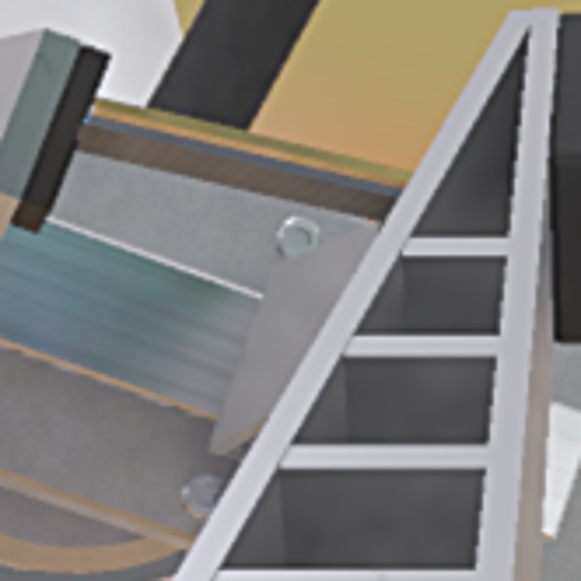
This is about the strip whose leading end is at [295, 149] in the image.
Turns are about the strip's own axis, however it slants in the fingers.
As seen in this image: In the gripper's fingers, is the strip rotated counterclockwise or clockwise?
counterclockwise

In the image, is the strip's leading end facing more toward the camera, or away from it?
toward
